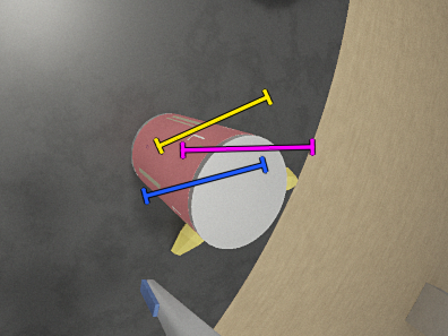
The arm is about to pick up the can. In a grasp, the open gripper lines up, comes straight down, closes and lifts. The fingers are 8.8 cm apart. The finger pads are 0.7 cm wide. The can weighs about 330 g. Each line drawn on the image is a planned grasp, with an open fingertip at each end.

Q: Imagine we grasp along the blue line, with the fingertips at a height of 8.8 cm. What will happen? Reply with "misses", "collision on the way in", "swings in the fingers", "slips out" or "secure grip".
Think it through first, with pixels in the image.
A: Open fingertips: [145, 196] and [263, 164]
Way in: clear.
The fingers overlap it by 3.4 cm from their tips.
Width at the pads: 6.6 cm
Once gripped, the pads press on it head-on.
Weight: about 330 g
Center of mass: [197, 168], 0.0 cm horizontally from the middle of where it's gripped
The pads can hold that.
Answer: secure grip
